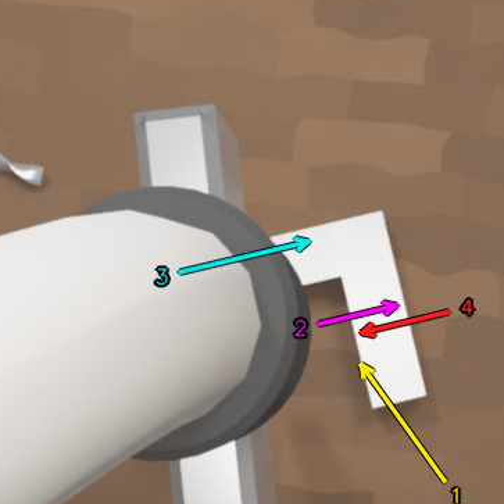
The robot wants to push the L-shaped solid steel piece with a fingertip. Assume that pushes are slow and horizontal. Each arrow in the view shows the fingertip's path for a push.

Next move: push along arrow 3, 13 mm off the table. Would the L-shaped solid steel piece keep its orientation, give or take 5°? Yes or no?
No
